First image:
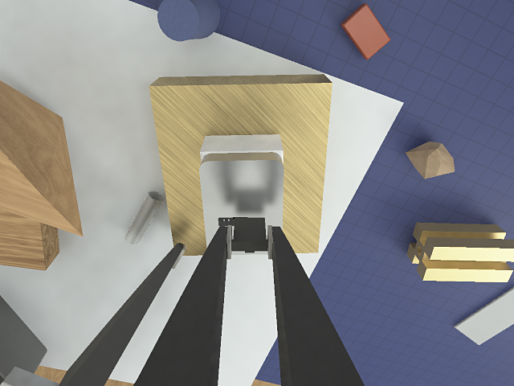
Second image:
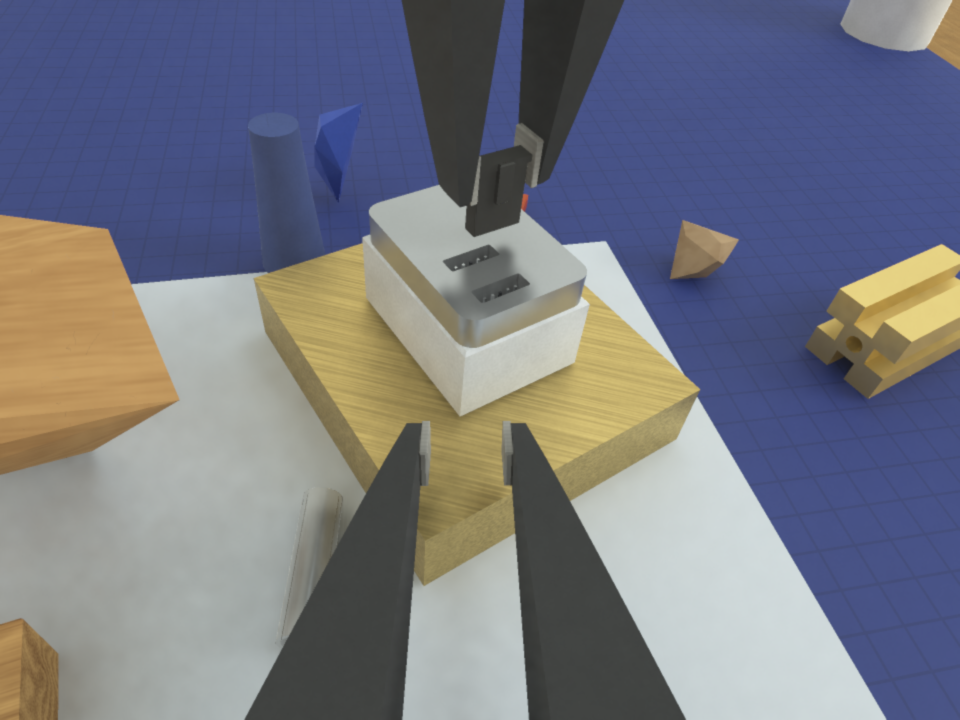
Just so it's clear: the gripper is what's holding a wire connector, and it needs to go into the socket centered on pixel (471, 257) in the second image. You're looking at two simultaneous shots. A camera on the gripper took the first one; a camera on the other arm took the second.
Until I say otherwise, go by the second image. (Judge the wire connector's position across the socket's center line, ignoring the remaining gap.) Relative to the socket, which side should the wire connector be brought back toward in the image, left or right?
Left
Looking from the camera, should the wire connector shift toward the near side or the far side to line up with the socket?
Near side
